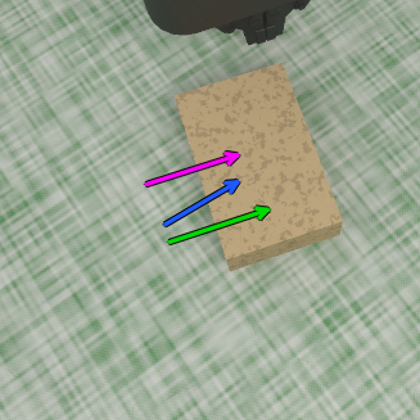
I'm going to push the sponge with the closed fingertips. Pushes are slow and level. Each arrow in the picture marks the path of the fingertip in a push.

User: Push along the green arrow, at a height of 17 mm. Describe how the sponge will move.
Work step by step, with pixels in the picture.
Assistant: The push goes from (169, 242) to (267, 209).
In the picture, it goes mostly right.
The center of mass is at (256, 164).
The push's line passes below the center of mass.
Pushing right, below the center of mass, turns it counterclockwise.
Answer: It slides, and turns counterclockwise by about 30° (seen from above).
